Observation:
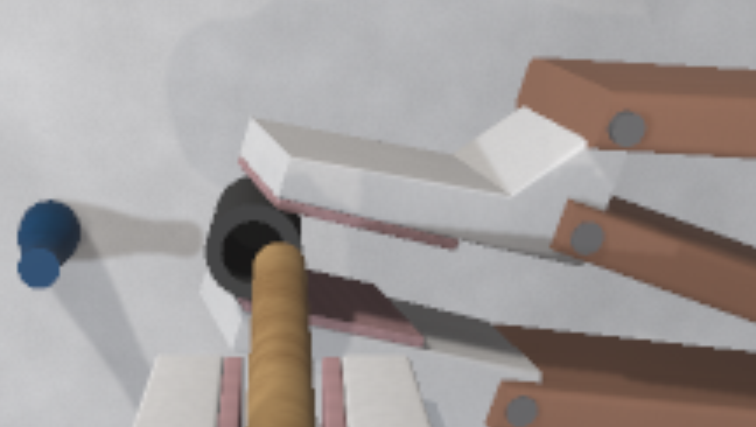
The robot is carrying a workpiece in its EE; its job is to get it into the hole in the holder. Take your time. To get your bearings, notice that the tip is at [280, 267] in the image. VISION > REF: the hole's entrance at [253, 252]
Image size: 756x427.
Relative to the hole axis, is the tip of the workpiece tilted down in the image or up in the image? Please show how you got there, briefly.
Tip at [280, 267]
30 mm back along its center line: [280, 365]
If it were straight, that would be at [278, 330]
The difference has a component of 35.5 px down in the image
At about 9.71 px/mm, that's 35.5 / 9.71 = 3.7 mm
Its rear end leans asin(3.7 / 30) = 7° that way, so its tip points up in the image
Answer: Up

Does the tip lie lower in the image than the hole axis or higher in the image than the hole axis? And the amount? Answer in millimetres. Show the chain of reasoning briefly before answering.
Tip at [280, 267], hole at [253, 252]
Gap along the axis ≈ 9.5 mm
Pushed straight in, it lands at [280, 252]
Its miss has a component of 0.5 px up in the image
Scale that way ≈ 7.78 px/mm
Offset = 0.5 / 7.78 = 0.1 mm
Answer: Higher, 0.1 mm
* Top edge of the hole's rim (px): [253, 220]
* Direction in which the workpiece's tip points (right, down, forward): [0.01, -0.38, 0.92]
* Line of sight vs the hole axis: 11°
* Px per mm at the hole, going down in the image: 7.8
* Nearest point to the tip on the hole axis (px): [251, 268]
